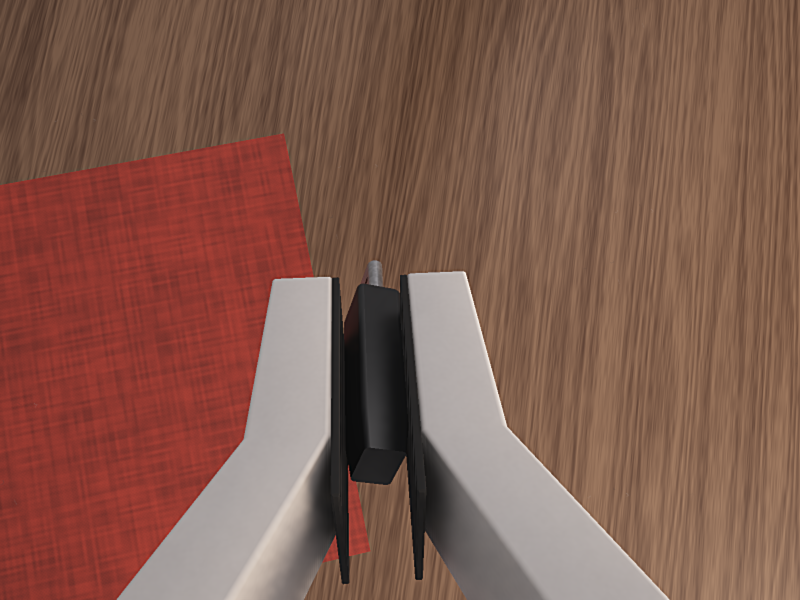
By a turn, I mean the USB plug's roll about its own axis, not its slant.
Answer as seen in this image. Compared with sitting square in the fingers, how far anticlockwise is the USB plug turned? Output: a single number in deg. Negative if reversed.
-17.2

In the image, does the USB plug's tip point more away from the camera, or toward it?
away
